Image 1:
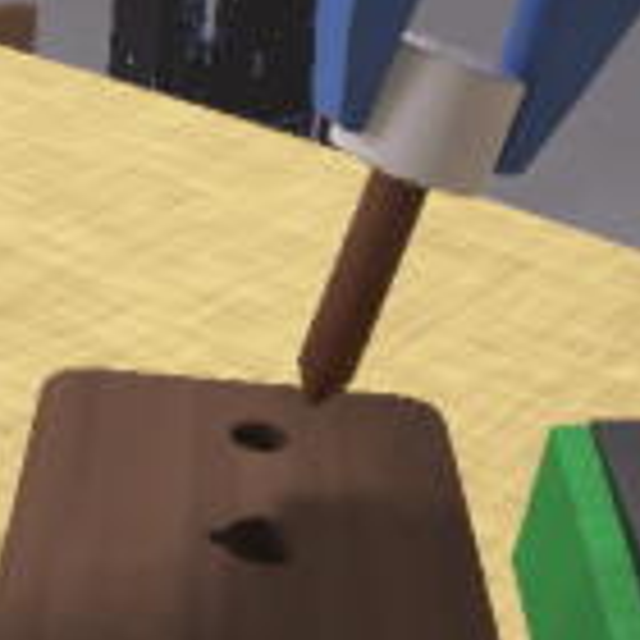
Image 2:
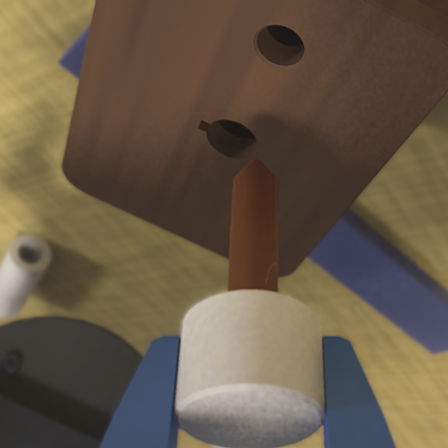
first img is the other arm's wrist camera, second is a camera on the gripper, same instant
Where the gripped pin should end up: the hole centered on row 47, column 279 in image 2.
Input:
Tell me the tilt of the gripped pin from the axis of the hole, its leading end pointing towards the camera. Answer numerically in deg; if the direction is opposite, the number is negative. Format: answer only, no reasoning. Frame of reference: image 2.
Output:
-6

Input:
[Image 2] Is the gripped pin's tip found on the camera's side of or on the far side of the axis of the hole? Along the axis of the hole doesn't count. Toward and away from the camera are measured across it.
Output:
Far side

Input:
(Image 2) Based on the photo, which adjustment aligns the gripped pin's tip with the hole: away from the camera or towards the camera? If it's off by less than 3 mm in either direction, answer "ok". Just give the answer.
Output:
Towards

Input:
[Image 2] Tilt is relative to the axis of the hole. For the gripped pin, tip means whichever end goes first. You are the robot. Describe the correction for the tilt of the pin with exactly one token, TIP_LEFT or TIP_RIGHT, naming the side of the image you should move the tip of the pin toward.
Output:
TIP_RIGHT

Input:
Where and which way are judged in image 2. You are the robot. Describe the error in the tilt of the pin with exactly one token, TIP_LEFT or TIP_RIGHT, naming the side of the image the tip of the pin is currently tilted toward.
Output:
TIP_LEFT
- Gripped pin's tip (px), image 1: (312, 401)
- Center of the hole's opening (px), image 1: (260, 434)
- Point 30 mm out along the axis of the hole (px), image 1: (290, 193)
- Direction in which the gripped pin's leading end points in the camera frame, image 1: [-0.32, 0.89, 0.32]
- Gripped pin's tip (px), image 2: (255, 163)
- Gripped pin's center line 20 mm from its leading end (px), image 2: (253, 277)
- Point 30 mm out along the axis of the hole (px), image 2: (210, 208)
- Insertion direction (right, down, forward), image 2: [0.27, -0.77, 0.58]
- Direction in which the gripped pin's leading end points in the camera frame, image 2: [0.00, -0.78, 0.62]
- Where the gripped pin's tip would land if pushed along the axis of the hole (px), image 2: (276, 111)
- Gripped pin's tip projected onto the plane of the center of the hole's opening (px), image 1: (299, 490)

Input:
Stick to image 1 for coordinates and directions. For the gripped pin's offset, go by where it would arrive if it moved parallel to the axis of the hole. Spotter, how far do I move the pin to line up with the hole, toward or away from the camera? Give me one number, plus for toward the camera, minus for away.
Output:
-11.1 mm

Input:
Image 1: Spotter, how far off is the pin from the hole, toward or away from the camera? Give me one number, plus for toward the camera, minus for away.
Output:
+11.1 mm

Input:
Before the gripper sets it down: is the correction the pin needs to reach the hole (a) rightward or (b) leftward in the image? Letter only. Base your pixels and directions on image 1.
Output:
b

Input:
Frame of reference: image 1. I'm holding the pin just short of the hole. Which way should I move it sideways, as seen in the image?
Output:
Left.
